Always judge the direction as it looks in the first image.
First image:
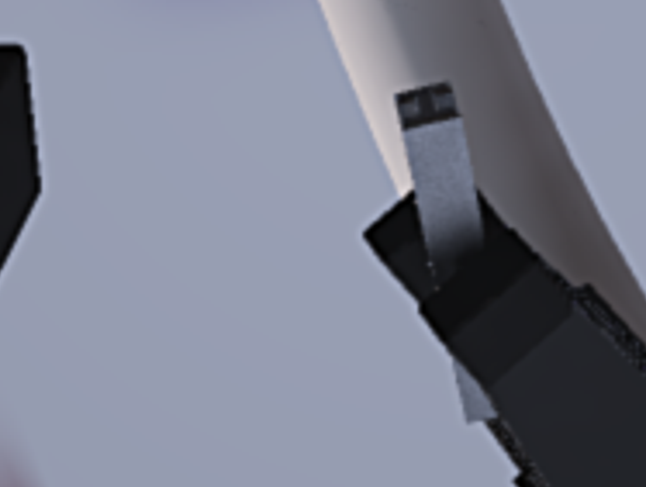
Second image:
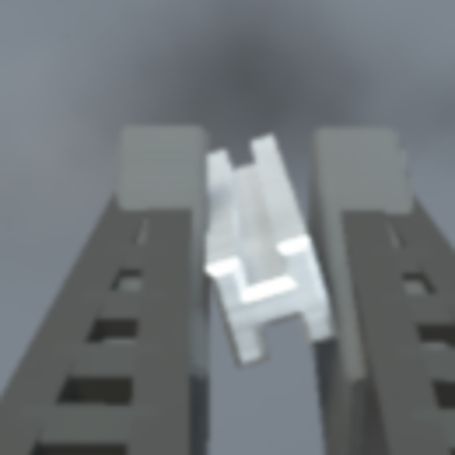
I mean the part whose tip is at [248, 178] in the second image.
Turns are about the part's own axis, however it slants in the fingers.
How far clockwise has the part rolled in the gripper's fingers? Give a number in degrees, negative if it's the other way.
+18

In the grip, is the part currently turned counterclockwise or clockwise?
Clockwise

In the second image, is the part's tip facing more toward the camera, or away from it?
Away
